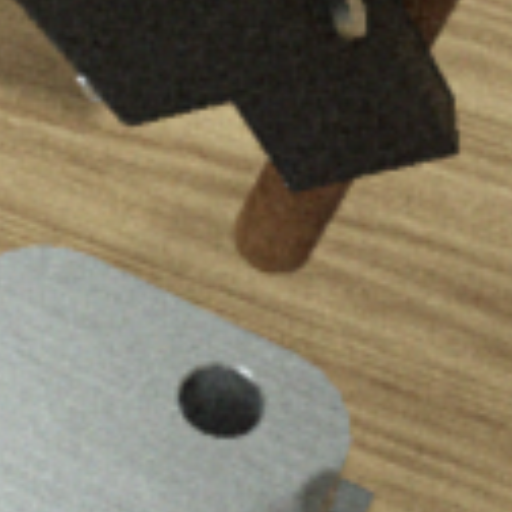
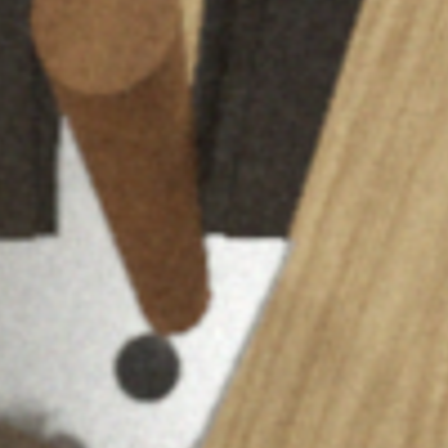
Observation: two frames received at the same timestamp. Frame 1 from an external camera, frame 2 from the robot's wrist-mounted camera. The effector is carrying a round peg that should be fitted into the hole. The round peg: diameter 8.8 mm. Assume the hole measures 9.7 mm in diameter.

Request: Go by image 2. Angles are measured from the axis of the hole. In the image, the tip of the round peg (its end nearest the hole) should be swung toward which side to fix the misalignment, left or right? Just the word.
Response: left
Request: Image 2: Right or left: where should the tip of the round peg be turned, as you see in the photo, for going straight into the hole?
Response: left
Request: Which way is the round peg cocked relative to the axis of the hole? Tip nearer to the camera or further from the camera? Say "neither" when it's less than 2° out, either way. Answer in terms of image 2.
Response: Further
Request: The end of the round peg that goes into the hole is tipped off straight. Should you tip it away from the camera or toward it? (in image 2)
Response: toward
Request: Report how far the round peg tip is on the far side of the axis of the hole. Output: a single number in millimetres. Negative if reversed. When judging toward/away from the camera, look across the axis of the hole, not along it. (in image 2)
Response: -1.6
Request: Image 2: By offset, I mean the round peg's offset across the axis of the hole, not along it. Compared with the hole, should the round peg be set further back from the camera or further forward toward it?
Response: Further back
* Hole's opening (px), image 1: [221, 400]
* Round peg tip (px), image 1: [273, 237]
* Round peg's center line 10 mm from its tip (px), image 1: [296, 194]
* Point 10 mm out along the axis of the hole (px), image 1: [233, 348]
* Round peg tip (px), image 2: [175, 297]
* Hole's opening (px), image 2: [148, 368]
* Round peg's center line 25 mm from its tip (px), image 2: [157, 222]
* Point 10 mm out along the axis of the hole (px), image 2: [155, 343]
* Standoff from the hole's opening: 30.0 mm
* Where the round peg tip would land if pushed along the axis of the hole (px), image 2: [149, 381]
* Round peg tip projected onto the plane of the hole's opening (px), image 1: [237, 400]
